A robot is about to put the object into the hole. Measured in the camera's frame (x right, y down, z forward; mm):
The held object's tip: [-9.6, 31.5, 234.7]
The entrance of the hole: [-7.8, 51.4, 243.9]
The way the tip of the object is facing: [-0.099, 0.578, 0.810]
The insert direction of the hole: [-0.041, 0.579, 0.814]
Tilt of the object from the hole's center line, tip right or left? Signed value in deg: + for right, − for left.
-3
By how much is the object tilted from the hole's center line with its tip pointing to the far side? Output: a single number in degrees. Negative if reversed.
0
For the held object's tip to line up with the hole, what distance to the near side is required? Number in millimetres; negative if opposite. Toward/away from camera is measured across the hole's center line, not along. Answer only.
11
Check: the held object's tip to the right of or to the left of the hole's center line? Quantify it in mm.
Left, 3 mm
